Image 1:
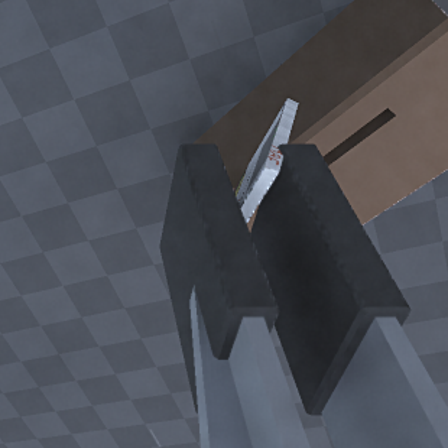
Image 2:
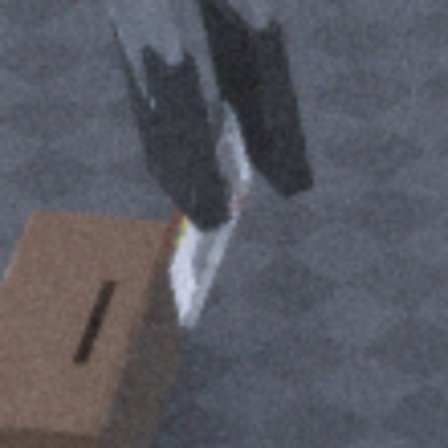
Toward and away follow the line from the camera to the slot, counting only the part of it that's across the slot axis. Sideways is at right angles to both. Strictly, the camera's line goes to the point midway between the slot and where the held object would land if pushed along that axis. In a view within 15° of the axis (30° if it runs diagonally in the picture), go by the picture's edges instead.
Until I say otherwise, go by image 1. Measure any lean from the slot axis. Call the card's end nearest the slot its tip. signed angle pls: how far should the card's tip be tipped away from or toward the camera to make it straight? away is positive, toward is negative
-15.6°
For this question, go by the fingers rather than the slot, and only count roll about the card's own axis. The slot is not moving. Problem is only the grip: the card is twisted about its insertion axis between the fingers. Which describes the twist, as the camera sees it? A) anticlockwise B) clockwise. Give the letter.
B
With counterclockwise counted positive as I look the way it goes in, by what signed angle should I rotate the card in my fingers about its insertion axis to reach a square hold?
18.1°
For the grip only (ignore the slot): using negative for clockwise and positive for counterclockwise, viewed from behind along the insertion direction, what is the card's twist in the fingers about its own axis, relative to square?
-18.1°
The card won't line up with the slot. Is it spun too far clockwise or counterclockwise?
It's spun 20.3° too far counterclockwise.
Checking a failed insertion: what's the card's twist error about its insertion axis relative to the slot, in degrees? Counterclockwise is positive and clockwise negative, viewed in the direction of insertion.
20.3°
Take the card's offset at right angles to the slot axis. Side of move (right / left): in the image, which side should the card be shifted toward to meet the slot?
Right
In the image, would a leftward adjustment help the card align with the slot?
No
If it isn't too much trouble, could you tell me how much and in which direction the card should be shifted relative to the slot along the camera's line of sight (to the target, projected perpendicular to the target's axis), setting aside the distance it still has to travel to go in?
8.0 mm away from the camera
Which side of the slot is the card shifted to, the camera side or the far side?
The camera side, 8.0 mm.
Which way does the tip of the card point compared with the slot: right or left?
Right
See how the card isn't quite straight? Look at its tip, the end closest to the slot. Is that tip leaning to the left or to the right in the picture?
Right
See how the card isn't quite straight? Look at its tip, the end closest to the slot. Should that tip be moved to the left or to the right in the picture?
Left
